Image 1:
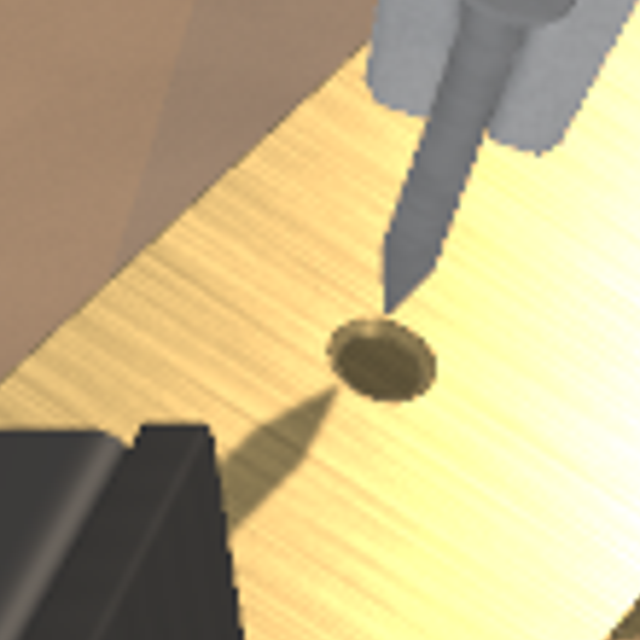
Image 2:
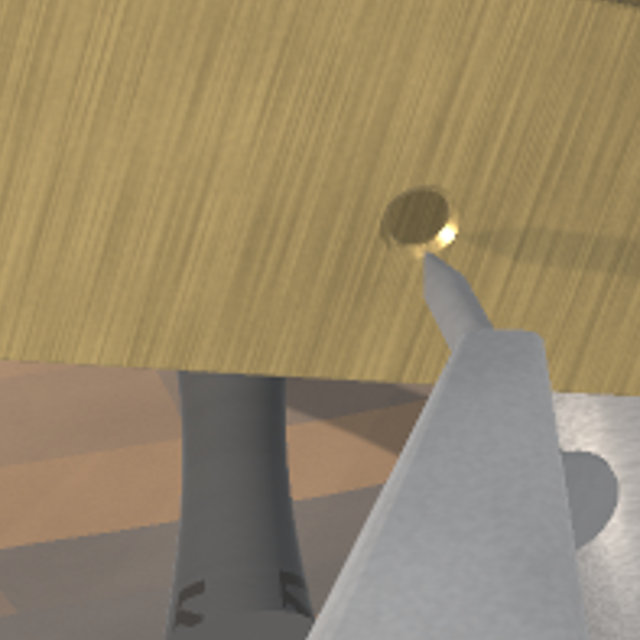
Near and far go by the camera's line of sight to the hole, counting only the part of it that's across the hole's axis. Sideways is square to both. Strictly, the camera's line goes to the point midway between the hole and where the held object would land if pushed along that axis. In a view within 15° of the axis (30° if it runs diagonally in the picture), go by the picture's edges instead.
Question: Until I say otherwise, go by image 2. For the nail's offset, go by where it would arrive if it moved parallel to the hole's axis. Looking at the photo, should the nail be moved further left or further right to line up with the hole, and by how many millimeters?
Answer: Further right, 1 mm

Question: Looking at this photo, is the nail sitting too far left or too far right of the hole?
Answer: It's sitting too far left.

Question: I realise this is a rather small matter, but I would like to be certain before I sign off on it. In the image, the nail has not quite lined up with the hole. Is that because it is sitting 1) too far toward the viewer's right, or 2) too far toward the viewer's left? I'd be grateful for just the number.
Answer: 2
